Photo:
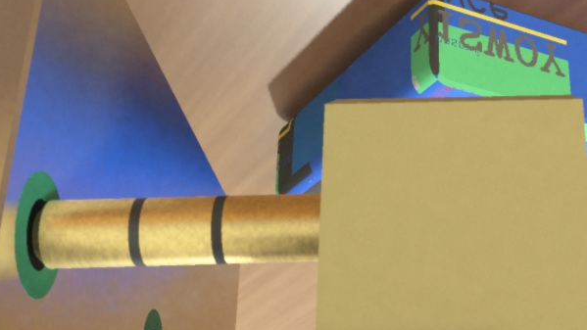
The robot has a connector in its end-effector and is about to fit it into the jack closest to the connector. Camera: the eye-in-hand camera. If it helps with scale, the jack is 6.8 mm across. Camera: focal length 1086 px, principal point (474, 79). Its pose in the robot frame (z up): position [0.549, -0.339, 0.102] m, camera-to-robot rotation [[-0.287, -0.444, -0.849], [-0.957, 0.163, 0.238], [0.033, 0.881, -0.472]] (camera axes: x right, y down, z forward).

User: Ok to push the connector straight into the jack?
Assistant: Yes. It's lined up and straight, so slide it straight in.
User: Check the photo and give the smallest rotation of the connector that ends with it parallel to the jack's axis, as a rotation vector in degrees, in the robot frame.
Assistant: [0, 0, 0]
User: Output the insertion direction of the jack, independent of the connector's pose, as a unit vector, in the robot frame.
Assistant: [0.29, 0.96, 0.00]
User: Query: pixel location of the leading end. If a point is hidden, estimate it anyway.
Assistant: (41, 234)
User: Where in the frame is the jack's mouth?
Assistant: (39, 234)
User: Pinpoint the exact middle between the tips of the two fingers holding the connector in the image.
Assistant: (455, 162)
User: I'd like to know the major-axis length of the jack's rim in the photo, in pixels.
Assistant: 73
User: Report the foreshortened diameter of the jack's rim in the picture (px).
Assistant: 27
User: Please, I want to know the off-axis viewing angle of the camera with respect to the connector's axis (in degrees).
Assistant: 69.5
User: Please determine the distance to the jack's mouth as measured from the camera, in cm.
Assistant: 11.1 cm
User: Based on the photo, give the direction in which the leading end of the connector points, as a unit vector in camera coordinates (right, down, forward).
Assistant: [-1.00, 0.02, -0.02]
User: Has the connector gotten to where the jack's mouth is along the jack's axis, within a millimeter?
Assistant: Yes
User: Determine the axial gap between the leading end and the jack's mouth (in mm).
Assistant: 0.2
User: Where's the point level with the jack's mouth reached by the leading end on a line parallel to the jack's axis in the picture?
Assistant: (39, 234)
